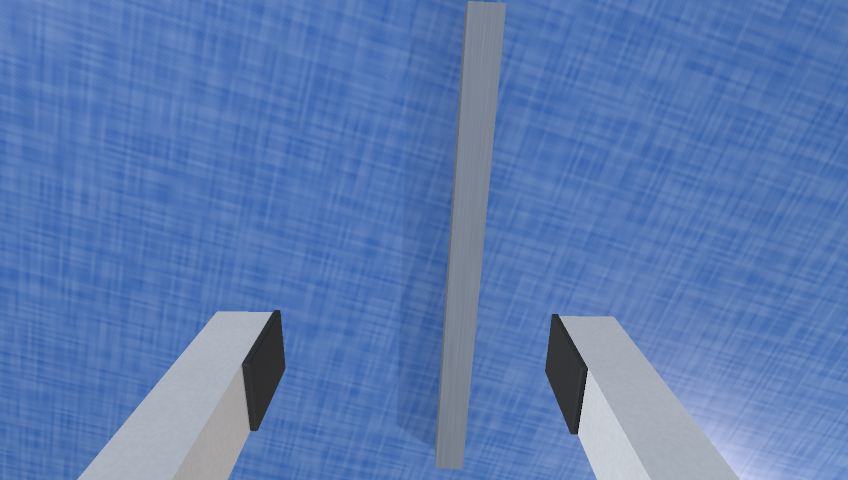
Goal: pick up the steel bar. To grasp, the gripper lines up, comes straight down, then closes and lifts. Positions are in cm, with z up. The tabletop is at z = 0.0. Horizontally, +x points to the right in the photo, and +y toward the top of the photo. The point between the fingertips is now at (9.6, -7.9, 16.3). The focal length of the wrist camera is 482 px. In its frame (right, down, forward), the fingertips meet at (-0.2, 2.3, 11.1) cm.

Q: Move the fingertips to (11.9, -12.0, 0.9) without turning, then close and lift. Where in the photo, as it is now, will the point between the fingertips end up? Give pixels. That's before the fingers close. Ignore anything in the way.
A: (459, 256)

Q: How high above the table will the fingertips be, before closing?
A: 0.9 cm

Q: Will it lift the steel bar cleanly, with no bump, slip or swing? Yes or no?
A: Yes
